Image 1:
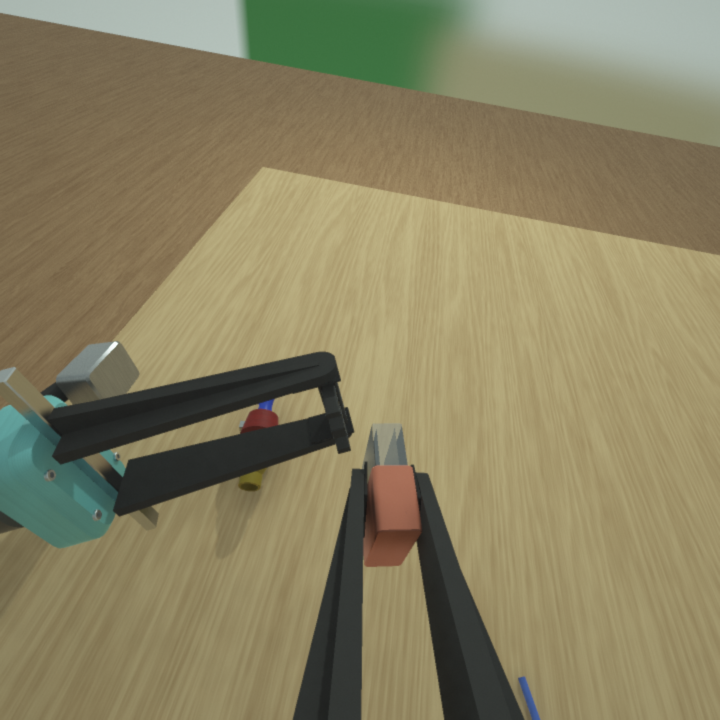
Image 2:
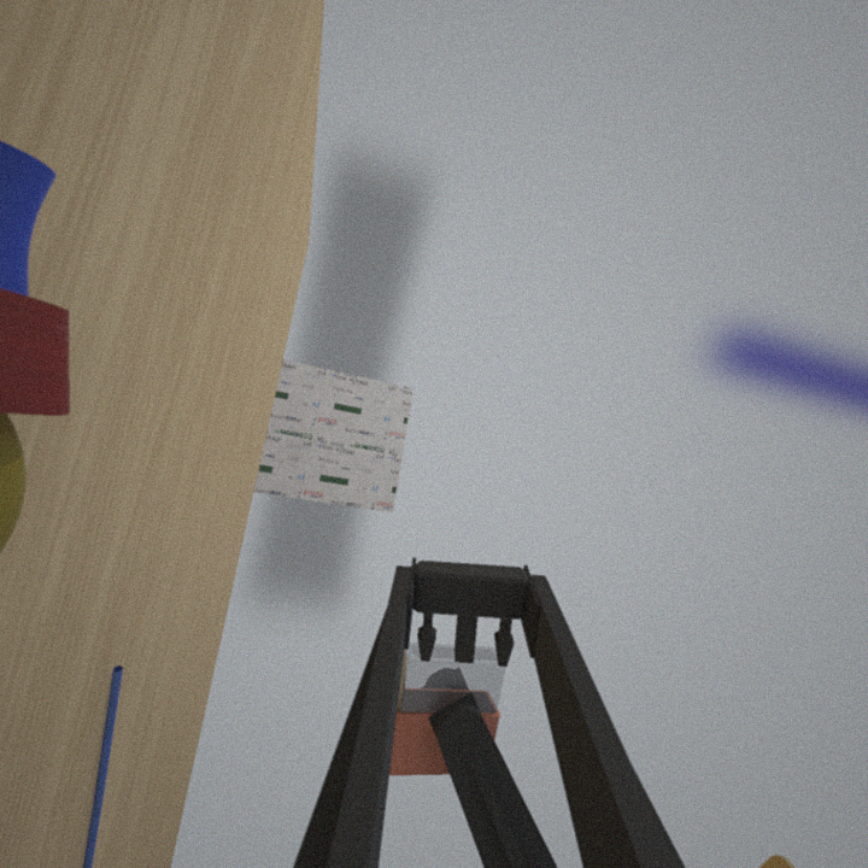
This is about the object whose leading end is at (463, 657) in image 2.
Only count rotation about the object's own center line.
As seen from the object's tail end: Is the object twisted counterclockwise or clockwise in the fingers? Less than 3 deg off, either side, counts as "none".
none
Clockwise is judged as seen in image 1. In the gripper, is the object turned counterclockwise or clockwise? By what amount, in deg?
0 deg
